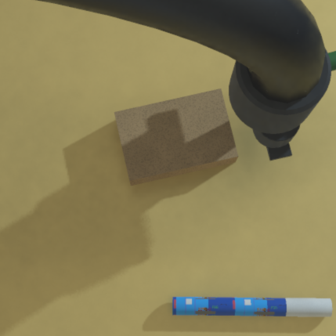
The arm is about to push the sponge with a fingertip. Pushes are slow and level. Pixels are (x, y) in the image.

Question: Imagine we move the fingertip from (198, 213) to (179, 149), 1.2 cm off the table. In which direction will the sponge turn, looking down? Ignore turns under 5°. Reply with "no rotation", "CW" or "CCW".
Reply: no rotation
